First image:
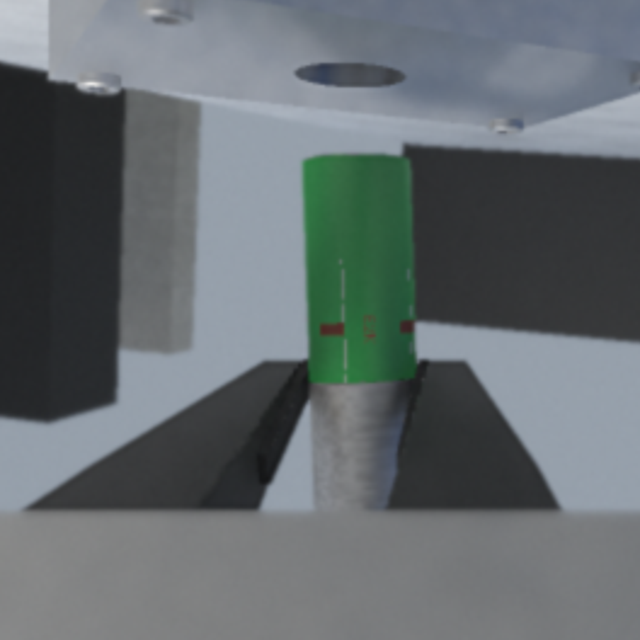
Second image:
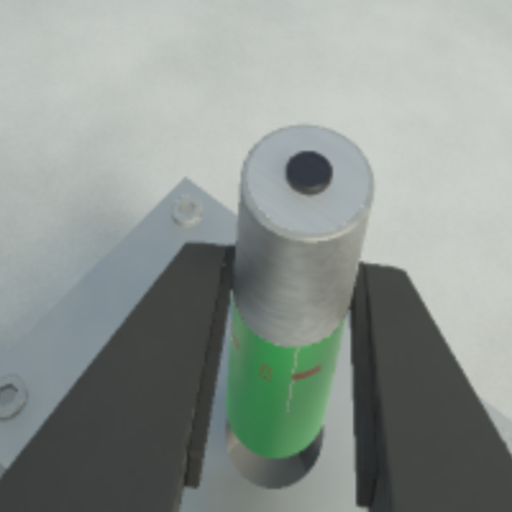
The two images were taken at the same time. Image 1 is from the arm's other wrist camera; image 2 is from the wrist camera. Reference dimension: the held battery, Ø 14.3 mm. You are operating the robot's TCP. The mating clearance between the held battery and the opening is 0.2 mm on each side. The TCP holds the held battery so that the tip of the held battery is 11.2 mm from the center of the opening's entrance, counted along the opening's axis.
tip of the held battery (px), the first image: (356, 159)
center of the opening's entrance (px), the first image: (350, 75)
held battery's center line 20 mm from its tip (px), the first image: (361, 309)
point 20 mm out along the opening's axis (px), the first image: (350, 225)
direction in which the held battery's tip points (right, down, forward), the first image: [-0.03, -1.00, -0.02]
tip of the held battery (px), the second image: (276, 400)
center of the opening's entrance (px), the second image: (274, 429)
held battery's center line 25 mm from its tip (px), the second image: (290, 304)
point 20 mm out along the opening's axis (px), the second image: (288, 367)
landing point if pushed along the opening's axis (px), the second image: (269, 433)
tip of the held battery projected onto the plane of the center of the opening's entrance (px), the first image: (356, 74)
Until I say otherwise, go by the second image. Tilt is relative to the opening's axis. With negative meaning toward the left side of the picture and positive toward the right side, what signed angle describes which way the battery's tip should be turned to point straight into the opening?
-2°
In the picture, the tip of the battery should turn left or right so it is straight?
left
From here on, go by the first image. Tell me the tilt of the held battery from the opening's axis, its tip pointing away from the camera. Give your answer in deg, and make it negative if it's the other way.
-1
